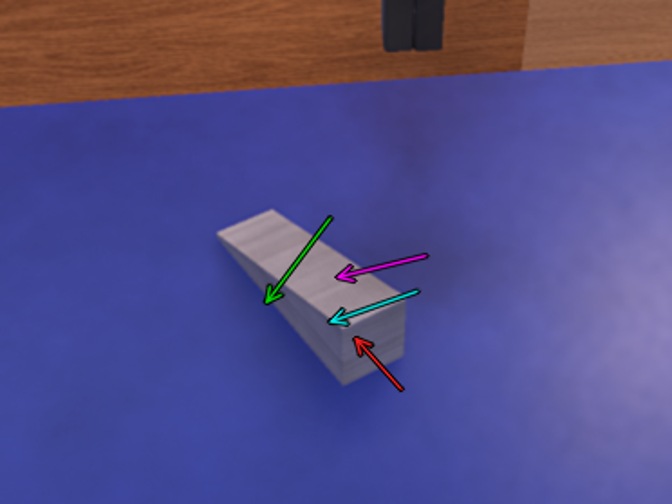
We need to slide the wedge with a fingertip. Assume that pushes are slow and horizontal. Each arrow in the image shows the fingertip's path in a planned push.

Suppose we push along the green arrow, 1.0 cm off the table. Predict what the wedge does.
It slides, and turns counterclockwise by about 55° (seen from above).
